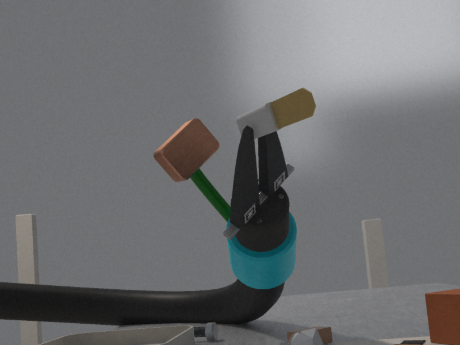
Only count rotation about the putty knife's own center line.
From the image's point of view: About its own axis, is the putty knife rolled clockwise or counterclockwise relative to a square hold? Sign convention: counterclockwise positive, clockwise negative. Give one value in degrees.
-25
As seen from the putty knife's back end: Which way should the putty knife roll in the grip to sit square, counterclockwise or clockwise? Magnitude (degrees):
clockwise, 25°
